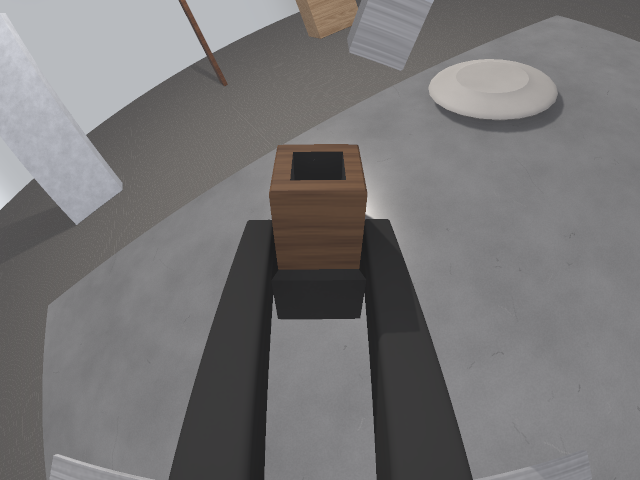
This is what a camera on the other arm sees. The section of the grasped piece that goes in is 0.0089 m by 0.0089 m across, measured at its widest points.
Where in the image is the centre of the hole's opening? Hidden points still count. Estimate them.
(318, 165)
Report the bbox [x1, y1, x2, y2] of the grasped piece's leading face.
[347, 41, 400, 70]
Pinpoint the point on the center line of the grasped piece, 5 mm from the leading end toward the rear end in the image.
(383, 28)
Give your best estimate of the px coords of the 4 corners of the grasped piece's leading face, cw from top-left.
(347, 41), (392, 57), (400, 70), (349, 52)
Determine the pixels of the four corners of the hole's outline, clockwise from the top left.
(293, 152), (342, 151), (346, 180), (290, 180)
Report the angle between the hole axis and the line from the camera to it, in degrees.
57 deg
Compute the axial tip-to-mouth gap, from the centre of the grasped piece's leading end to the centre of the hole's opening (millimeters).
20.1 mm
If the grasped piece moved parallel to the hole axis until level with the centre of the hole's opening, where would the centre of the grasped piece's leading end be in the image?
(365, 156)
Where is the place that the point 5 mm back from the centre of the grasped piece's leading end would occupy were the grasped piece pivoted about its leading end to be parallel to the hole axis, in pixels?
(374, 26)
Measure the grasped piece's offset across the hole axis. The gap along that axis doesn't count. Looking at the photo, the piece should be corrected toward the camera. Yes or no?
Yes
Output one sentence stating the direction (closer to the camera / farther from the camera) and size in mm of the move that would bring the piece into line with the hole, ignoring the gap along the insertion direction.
Move it 3.7 mm closer to the camera.
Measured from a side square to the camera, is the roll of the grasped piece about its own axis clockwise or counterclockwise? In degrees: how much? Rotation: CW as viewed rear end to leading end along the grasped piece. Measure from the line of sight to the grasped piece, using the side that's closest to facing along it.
Counterclockwise, 10 deg
